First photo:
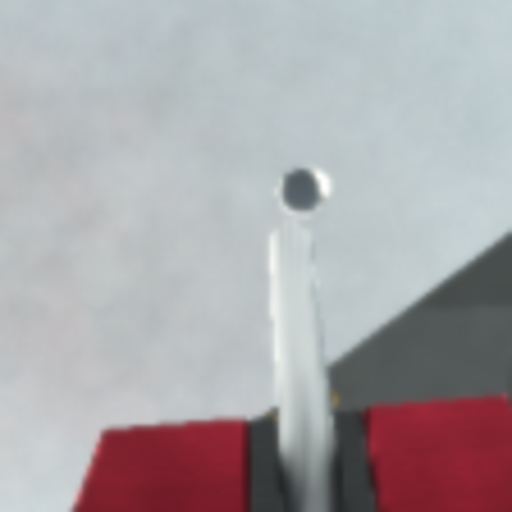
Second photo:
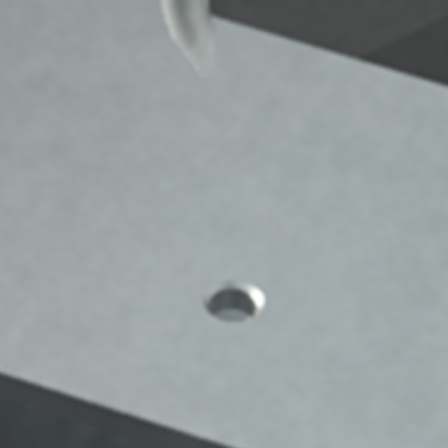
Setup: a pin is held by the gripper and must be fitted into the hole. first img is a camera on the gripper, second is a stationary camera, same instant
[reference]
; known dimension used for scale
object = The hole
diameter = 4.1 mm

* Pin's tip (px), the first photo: (288, 221)
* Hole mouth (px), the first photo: (303, 191)
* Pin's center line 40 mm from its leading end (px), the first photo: (307, 440)
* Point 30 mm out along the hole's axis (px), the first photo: (365, 232)
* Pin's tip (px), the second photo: (207, 78)
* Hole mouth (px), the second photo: (233, 301)
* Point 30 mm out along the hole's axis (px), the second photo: (245, 14)
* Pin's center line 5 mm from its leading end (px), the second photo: (192, 29)
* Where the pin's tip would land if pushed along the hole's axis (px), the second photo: (200, 269)
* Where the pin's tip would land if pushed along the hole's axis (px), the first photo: (255, 195)
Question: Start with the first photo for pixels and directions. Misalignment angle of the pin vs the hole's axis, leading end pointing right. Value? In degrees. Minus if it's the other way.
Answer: +7
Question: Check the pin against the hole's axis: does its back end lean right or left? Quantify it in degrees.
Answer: Left, 7°
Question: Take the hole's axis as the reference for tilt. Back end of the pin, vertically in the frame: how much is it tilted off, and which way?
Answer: 12°, down
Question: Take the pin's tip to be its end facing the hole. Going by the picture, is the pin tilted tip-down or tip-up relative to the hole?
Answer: tip-up
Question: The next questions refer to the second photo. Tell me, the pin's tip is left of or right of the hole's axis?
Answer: Left
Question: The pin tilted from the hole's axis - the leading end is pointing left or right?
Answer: Right
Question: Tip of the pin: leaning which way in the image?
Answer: Right
